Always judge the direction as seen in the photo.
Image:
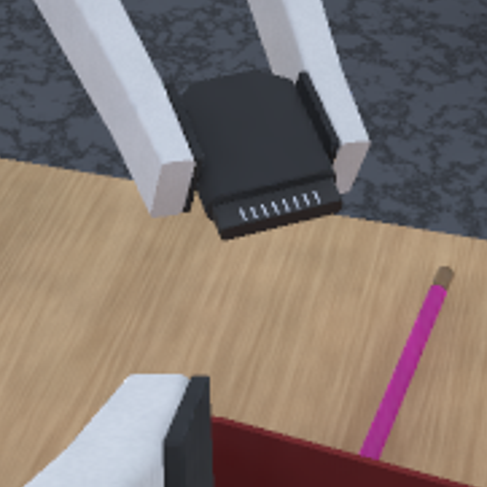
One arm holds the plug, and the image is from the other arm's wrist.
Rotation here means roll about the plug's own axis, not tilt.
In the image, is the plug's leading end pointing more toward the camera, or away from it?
toward
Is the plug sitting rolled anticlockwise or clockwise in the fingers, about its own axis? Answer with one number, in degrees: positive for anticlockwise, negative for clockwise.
+10
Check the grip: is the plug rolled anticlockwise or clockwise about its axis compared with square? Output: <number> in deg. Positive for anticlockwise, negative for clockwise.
+10
